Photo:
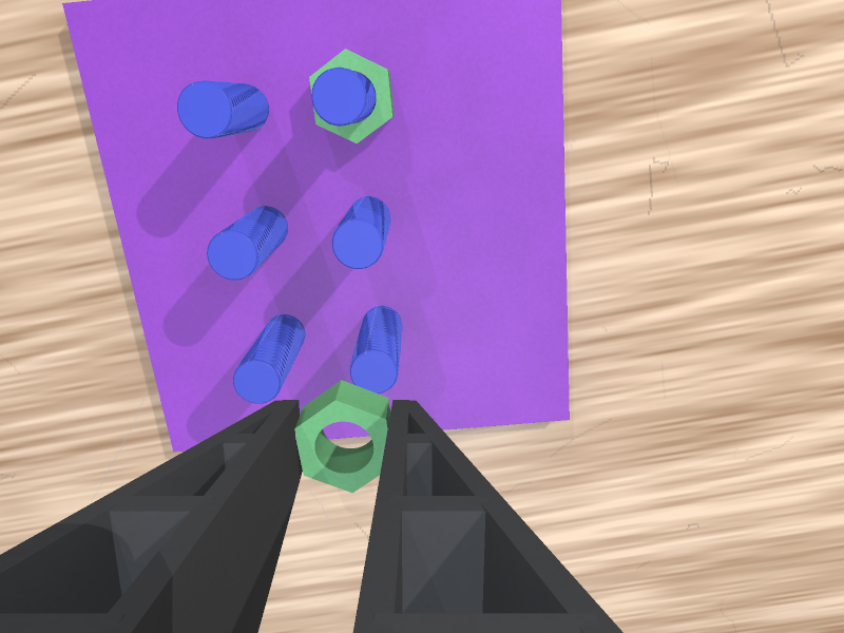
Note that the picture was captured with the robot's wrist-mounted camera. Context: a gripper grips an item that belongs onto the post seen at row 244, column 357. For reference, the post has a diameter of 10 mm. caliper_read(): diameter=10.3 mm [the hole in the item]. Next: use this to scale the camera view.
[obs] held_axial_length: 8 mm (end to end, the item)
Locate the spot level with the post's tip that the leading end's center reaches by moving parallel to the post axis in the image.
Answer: (355, 397)
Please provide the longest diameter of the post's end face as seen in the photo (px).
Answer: 52
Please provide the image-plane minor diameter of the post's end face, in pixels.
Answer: 49
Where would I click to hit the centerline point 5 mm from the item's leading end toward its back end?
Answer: (346, 437)
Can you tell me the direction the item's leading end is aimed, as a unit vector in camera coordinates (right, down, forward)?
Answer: [0.00, -0.32, 0.95]
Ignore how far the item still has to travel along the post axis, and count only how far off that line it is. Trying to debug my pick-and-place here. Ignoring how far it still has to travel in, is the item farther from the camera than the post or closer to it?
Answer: Farther
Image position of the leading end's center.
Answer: (349, 424)
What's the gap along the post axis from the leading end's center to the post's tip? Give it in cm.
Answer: Hard to tell from nearly end-on: roughly 0.9 to 2.2 cm. A side view would help.
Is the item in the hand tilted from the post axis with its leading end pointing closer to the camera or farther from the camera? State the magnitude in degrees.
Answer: 0°
